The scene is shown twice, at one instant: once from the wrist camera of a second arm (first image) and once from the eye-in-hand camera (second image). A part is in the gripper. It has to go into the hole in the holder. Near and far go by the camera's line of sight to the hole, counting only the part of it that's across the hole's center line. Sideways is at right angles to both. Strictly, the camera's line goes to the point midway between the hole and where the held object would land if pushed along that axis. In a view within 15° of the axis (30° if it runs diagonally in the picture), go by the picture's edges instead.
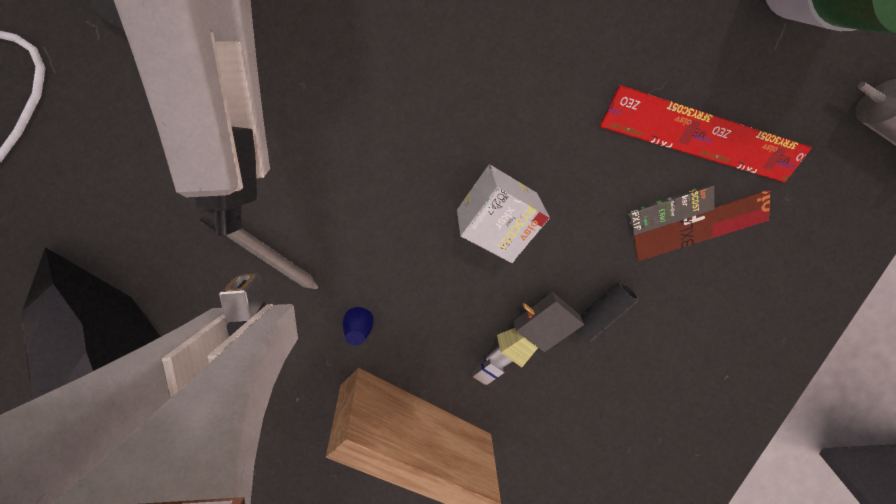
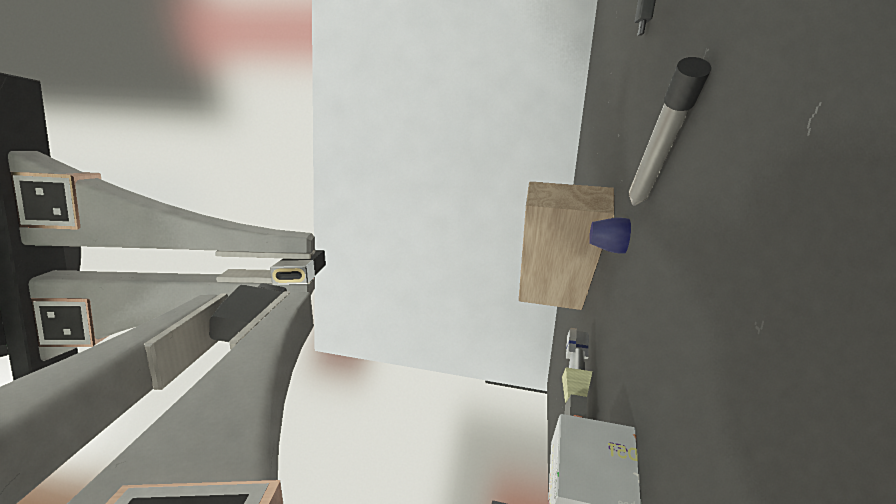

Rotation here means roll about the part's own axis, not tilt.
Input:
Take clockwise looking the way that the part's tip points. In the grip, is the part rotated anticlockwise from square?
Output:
No
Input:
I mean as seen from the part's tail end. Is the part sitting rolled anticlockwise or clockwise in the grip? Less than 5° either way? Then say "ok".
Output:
Clockwise
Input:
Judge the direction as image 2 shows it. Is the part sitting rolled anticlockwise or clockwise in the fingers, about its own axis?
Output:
Clockwise
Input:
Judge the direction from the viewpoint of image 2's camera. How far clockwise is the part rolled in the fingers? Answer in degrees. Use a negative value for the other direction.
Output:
14
